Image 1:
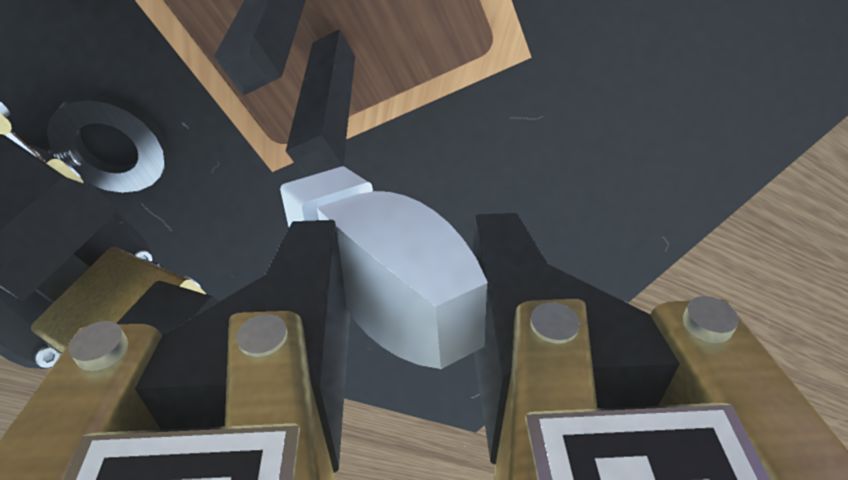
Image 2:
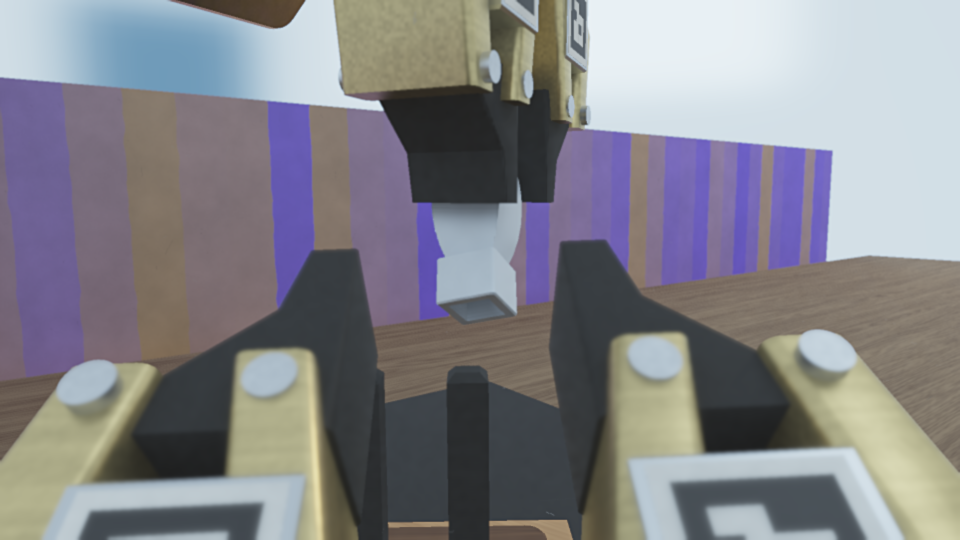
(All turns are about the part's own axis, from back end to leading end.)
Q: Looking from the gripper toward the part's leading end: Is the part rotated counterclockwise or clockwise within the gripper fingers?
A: counterclockwise
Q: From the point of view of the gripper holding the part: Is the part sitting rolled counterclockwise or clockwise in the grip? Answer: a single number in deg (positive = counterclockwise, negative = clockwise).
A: 4
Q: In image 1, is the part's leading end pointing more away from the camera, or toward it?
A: away
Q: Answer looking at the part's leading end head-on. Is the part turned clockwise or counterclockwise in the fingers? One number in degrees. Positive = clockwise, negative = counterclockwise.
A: 4
